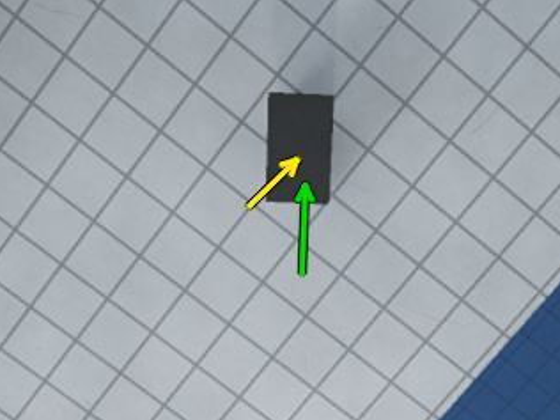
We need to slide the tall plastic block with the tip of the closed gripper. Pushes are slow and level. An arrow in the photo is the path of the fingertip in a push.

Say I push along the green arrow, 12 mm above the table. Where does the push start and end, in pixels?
From (302, 273) to (305, 185)

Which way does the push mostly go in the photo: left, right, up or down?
up

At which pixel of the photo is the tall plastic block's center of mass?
(303, 148)

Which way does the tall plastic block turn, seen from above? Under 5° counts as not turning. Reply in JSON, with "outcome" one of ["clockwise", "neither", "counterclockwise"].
{"outcome": "neither"}
